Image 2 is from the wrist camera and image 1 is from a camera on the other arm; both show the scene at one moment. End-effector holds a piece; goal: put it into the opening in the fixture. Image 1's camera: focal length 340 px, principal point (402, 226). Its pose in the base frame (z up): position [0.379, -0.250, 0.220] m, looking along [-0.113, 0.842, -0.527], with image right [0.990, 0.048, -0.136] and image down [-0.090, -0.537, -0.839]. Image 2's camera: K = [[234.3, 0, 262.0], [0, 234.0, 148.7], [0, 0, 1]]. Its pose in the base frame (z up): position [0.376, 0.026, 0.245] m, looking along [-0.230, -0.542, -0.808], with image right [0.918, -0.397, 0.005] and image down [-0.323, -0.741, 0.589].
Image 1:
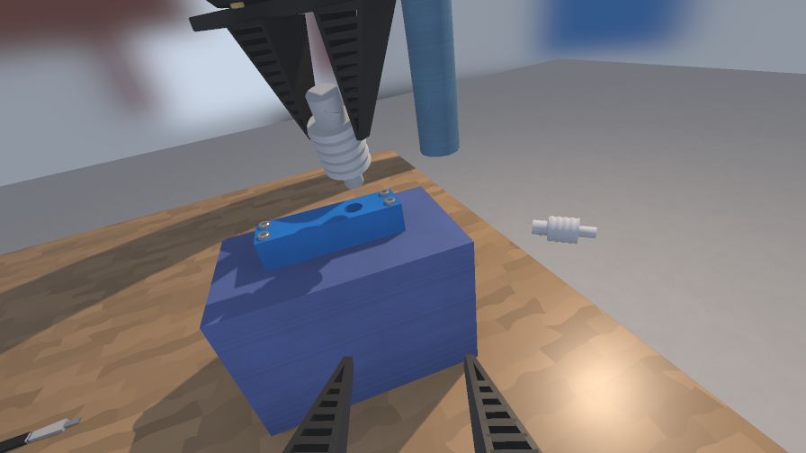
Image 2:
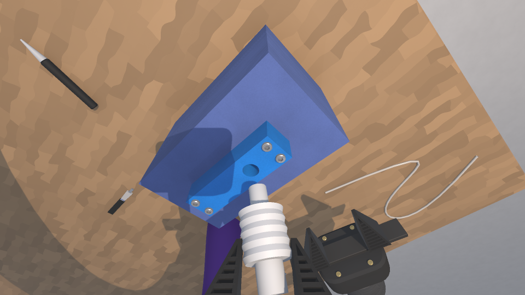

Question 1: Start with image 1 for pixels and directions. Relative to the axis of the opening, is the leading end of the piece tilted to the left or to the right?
right
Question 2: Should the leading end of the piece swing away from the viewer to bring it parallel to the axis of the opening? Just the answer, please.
no
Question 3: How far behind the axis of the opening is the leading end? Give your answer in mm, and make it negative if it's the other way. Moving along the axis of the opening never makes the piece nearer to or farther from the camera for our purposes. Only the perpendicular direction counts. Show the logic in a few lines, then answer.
Image 1: leading end at (354, 182), opening at (353, 207)
Image 2: leading end at (257, 187), opening at (250, 170)
Let g be the gap along the axis, d the offset away from image 1's camera, and s the offset to the right in image 1
s ≈ 4.3 mm
In image 1 it looks 14.2 mm out along the axis: 0.89 g + 0.46 d - 0.01 s = 14.2
In image 2 it looks 10.3 mm out along the axis: 0.66 g - 0.55 d - 0.51 s = 10.3
Solving: g = 17.1 mm, d = -2.2 mm
Final answer: -2.2
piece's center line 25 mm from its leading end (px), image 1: (342, 149)
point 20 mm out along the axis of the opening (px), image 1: (346, 178)
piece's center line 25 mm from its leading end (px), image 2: (263, 227)
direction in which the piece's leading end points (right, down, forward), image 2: [-0.15, -0.81, 0.56]
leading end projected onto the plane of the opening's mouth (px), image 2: (257, 169)
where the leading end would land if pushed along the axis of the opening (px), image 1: (360, 207)
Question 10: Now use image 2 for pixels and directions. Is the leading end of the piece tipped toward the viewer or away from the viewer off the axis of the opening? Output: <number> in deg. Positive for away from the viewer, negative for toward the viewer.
-19
